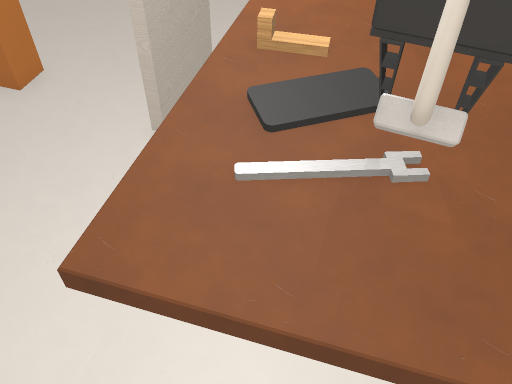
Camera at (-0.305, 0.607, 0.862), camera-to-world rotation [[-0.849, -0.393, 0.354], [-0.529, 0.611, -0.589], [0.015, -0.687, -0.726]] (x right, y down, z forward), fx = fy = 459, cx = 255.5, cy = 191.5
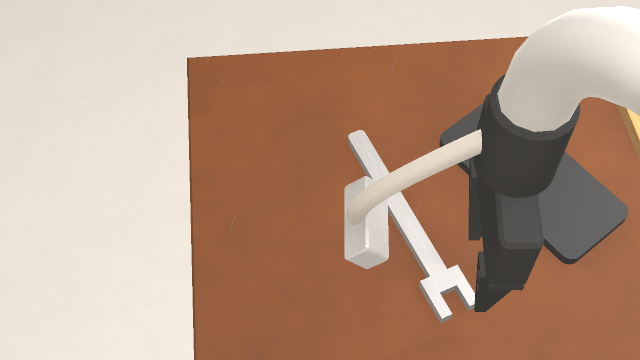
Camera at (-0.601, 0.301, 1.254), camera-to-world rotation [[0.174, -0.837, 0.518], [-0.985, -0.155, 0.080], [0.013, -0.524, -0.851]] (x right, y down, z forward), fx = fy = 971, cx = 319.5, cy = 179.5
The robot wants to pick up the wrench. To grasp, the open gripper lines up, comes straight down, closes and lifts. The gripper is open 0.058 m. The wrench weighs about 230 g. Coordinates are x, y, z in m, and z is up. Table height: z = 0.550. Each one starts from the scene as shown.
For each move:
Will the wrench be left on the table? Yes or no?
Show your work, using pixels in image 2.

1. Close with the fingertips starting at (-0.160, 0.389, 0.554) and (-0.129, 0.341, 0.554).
Open fingertips: (297, 162) and (359, 141)
Their height above the table: 0.004 m
Way in: a finger hits the wrench at (357, 134).
Answer: Yes

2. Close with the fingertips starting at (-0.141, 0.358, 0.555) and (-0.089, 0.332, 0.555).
Open fingertips: (337, 148) and (375, 105)
Their height above the table: 0.005 m
Way in: clear.
The fingers overlap it by 0.004 m from their tips.
They only catch its edge, so the first finger pushes it aside.
Answer: Yes

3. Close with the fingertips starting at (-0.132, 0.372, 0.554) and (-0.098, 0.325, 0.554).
Open fingertips: (323, 138) and (382, 115)
Their height above the table: 0.004 m
Way in: clear.
Between the pads: nothing. They close 0.004 m to the side of it.
Answer: Yes

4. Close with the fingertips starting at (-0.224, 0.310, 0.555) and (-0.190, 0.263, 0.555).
Open fingertips: (378, 240) and (440, 214)
Their height above the table: 0.005 m
Way in: clear.
The fingers overlap it by 0.004 m from their tips.
Width at the pads: 0.015 m
Once gripped, the pads press on it head-on.
Weight: about 230 g
Center of mass: (409, 226), 0.001 m horizontally from the middle of where it's gripped
The pads can hold that.
Answer: No

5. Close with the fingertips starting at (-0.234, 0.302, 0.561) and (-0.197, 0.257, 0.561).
Open fingertips: (387, 250) and (447, 219)
Their height above the table: 0.011 m
Way in: clear.
Between the pads: nothing. They close 0.002 m short of it.
Answer: Yes
